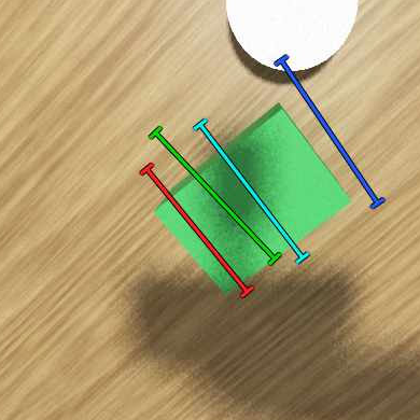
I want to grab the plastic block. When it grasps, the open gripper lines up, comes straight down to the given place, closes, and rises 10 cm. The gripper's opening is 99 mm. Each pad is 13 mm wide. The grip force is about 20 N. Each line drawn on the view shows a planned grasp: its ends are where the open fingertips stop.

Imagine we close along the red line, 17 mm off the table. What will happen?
It's held firmly, and lifts cleanly.
